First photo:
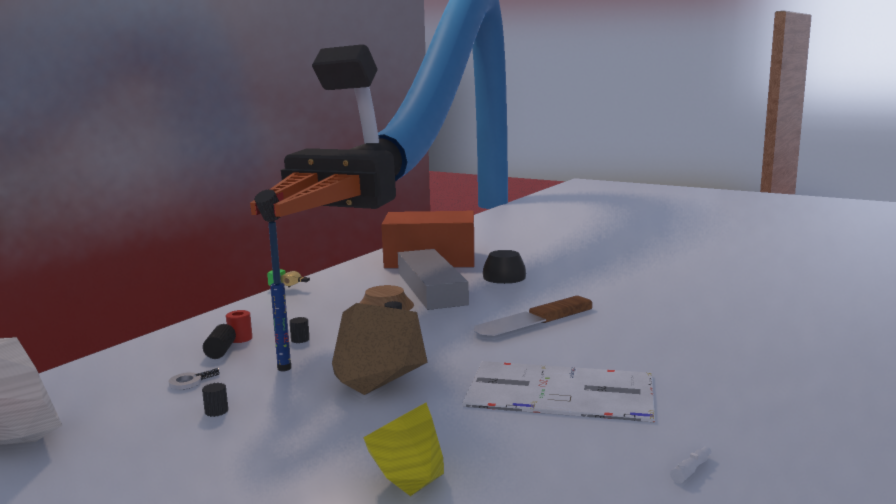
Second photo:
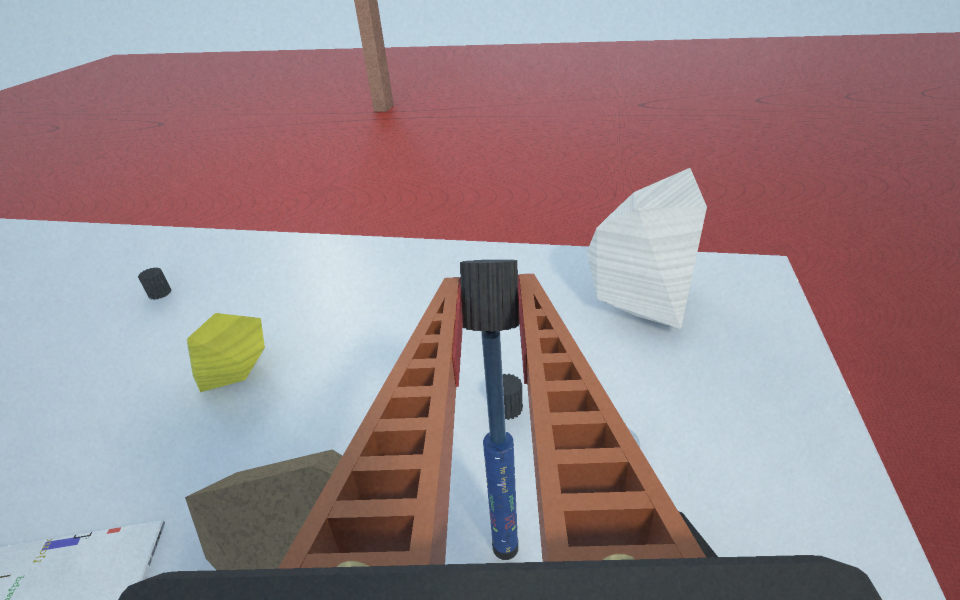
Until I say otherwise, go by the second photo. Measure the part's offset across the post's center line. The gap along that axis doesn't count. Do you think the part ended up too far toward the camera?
Yes
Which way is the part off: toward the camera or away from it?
Toward the camera, 3.1 mm.
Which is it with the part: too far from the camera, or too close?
Too close to the camera, 3.1 mm.
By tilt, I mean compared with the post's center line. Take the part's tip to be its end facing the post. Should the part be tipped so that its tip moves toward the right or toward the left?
Its tip should move toward the right.
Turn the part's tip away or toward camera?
away
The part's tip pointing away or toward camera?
toward
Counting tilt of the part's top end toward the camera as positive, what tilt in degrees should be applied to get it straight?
28°
